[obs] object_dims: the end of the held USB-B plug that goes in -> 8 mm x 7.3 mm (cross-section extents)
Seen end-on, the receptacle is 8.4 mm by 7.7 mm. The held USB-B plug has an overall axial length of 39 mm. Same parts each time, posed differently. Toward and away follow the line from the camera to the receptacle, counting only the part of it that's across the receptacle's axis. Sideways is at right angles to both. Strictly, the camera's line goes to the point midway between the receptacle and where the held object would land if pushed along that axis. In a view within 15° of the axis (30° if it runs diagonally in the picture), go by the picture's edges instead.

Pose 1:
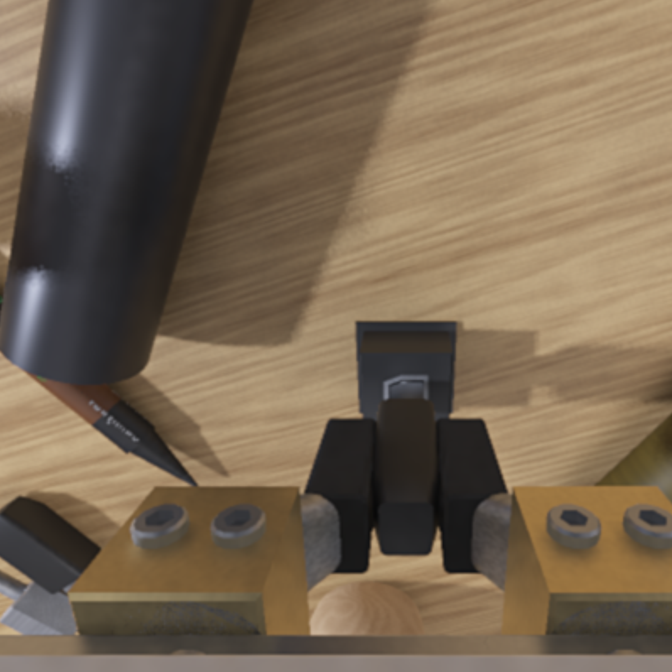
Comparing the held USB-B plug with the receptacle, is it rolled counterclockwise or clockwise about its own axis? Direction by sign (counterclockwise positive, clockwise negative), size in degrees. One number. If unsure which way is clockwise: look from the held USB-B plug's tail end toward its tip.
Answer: 0
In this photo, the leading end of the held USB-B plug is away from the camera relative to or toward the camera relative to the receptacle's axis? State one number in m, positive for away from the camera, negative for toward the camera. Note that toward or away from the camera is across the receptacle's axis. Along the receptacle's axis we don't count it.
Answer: 0.000
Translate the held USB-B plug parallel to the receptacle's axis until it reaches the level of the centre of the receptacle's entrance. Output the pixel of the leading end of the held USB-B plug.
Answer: [406, 396]
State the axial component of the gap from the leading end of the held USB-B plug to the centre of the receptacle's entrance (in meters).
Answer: 0.001

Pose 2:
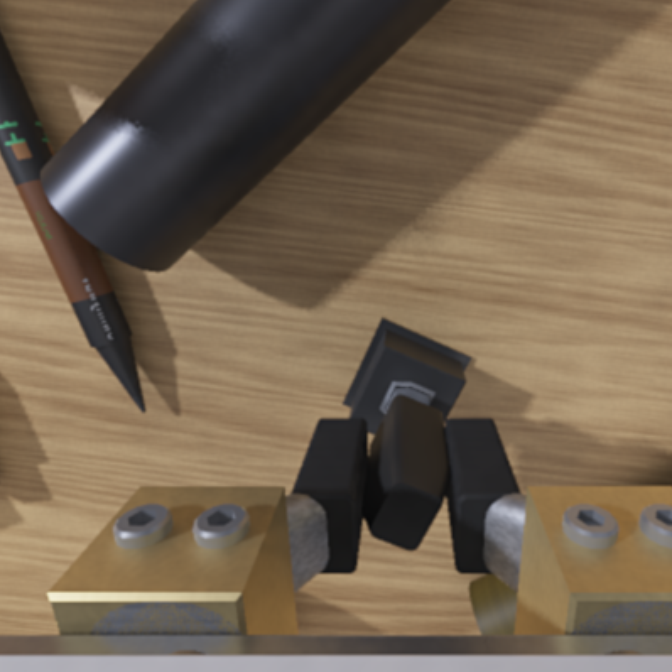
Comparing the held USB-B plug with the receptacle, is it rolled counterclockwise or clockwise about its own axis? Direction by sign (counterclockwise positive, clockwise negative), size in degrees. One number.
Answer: 0
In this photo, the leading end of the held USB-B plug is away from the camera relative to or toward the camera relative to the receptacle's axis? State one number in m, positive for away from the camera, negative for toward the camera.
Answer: 0.000
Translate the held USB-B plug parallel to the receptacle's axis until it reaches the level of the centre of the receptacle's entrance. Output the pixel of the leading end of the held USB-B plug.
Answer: [406, 403]
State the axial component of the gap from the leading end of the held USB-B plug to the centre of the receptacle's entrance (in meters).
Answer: 0.000

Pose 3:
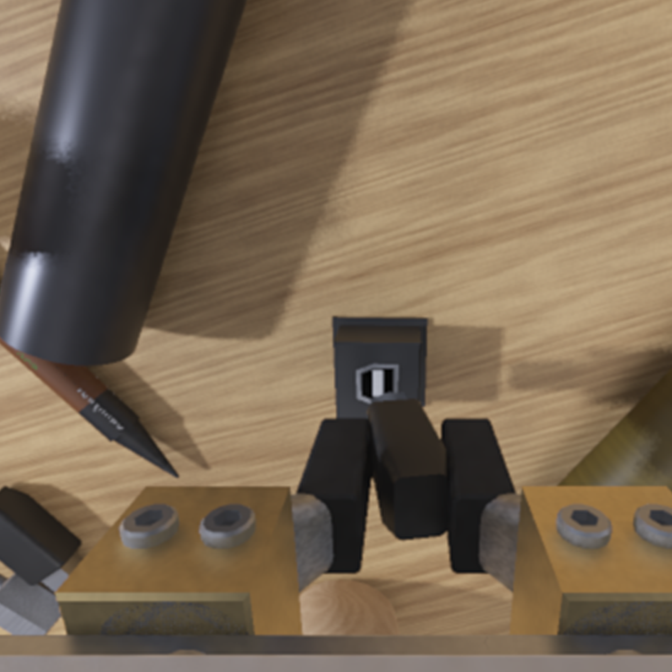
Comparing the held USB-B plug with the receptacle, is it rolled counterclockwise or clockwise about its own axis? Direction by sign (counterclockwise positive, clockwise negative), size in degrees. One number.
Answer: 1
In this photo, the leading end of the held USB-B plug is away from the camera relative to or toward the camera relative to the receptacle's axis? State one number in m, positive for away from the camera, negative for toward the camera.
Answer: 0.002
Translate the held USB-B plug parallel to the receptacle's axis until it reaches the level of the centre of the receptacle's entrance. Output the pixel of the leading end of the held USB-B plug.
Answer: [388, 395]
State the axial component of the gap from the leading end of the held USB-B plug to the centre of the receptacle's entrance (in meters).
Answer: 0.007

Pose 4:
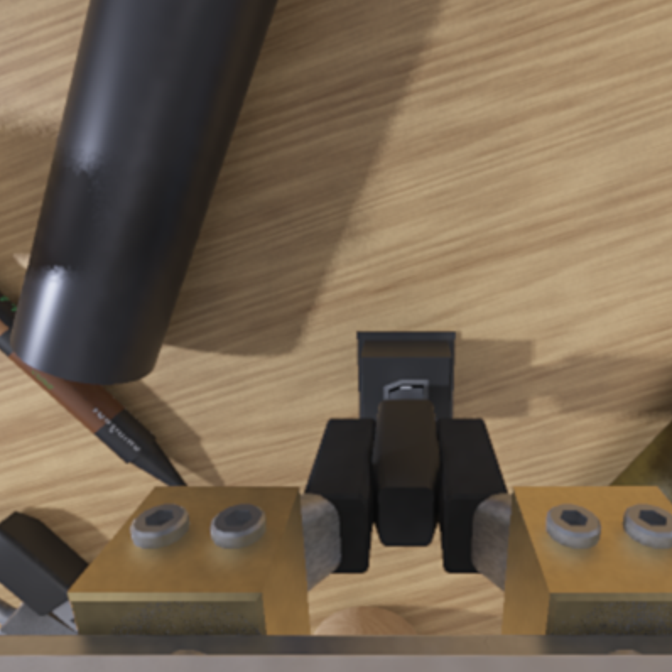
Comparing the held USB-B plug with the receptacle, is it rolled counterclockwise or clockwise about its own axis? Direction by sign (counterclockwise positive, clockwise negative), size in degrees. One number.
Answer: 0
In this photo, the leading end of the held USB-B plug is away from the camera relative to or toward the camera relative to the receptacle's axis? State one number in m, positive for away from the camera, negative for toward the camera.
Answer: 0.000
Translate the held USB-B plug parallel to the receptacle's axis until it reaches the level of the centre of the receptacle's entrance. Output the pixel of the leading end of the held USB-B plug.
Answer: [406, 401]
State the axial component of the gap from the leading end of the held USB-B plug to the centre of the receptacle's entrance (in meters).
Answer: 0.002

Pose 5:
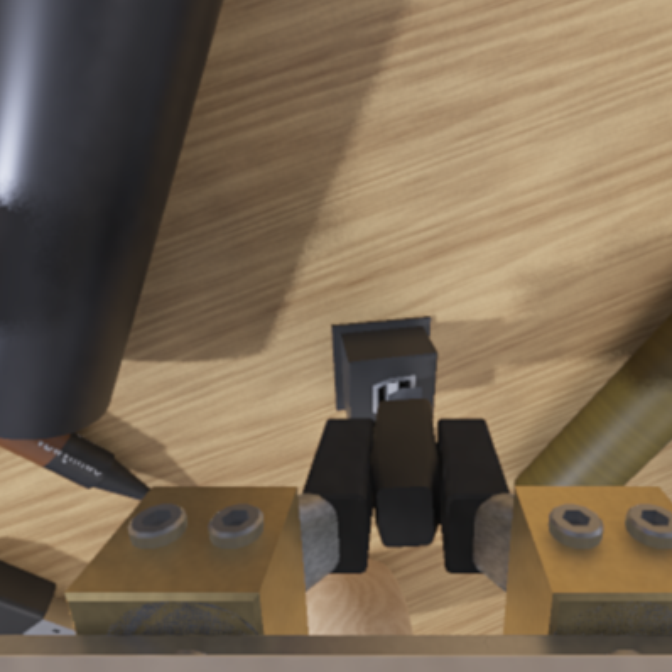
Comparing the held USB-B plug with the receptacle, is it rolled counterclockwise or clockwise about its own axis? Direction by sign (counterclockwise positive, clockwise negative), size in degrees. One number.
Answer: 3
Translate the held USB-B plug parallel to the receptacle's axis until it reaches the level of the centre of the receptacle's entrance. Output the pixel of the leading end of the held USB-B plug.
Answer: [402, 395]
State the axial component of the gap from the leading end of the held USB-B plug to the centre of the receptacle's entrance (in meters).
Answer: 0.004

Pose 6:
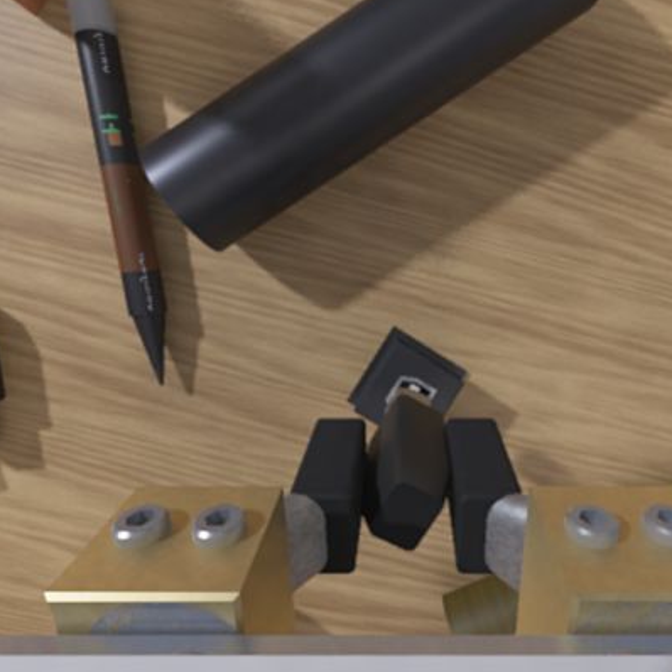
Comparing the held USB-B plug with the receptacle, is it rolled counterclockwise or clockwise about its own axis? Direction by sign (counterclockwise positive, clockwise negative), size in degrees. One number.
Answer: 3
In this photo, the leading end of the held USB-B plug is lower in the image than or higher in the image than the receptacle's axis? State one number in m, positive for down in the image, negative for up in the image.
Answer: -0.002
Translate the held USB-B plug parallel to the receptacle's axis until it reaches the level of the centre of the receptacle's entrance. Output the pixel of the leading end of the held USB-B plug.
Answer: [403, 390]
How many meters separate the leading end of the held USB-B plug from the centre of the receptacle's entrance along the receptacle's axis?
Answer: Can't tell exactly from nearly end-on: probably 0.006 to 0.020 m. A side view would settle it.

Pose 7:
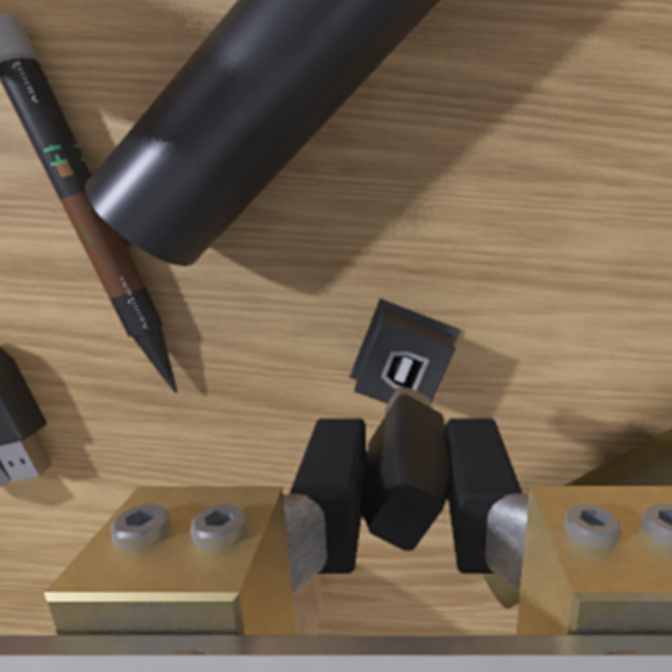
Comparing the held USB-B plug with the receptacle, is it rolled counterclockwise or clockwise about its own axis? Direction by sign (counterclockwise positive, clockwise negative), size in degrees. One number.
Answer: -9
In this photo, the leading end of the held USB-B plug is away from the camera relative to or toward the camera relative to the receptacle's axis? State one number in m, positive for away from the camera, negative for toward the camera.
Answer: 0.001
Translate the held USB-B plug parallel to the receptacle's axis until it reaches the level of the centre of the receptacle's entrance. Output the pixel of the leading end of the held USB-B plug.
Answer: [406, 375]
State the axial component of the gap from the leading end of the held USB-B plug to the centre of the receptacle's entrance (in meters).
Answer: 0.018

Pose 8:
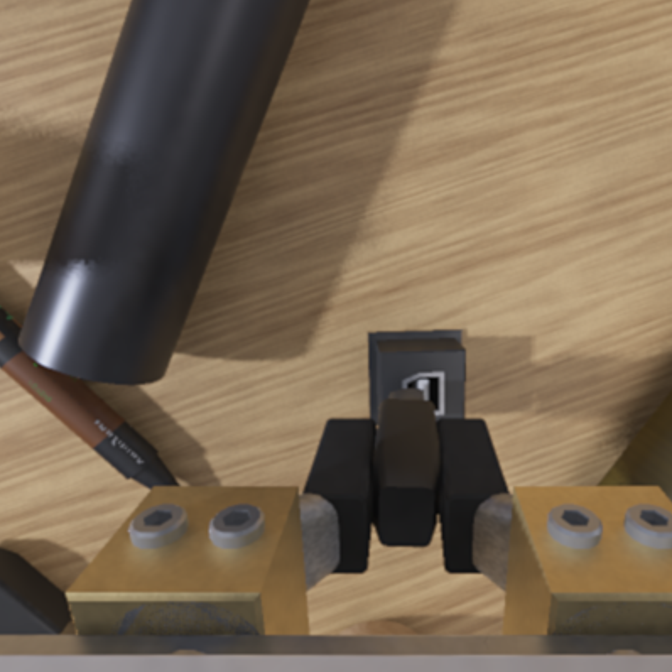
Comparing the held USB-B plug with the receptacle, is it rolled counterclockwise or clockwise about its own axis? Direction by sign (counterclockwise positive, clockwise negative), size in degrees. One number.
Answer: -2
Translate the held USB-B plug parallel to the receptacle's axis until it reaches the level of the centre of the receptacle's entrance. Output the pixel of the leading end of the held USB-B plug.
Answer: [403, 397]
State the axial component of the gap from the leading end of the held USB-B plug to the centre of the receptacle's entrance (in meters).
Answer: 0.005
